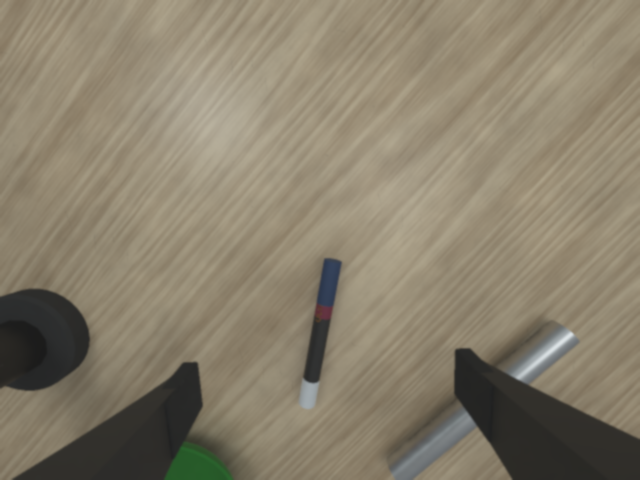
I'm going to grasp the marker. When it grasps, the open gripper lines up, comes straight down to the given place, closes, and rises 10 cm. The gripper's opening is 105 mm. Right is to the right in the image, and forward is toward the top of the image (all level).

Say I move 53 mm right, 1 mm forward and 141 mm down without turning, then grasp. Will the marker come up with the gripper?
No.
